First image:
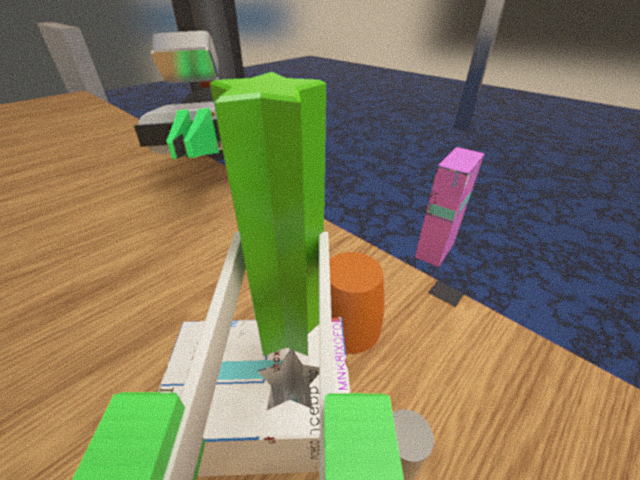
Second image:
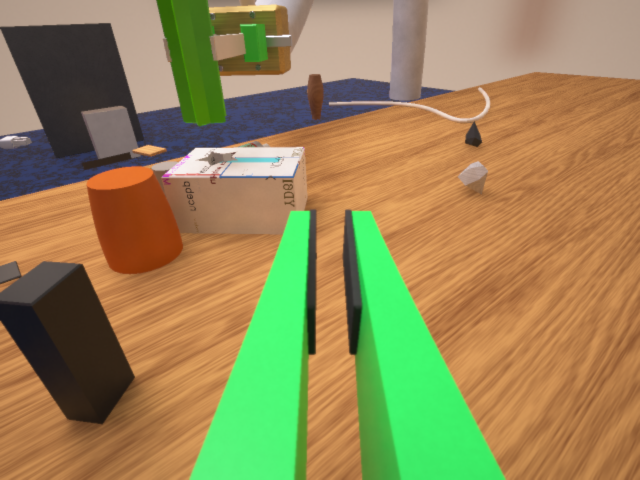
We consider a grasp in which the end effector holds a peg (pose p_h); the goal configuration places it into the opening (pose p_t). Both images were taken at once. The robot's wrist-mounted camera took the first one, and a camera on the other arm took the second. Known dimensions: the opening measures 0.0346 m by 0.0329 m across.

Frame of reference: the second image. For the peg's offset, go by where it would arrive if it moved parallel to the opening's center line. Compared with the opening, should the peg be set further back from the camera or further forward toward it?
Further back

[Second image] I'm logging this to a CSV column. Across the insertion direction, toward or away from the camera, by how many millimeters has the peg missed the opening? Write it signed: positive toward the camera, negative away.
6.3

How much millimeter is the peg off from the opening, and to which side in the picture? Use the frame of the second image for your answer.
2.9 mm to the left

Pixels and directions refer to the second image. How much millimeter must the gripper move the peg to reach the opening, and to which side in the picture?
2.9 mm to the right

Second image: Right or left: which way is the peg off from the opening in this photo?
It's off to the left.
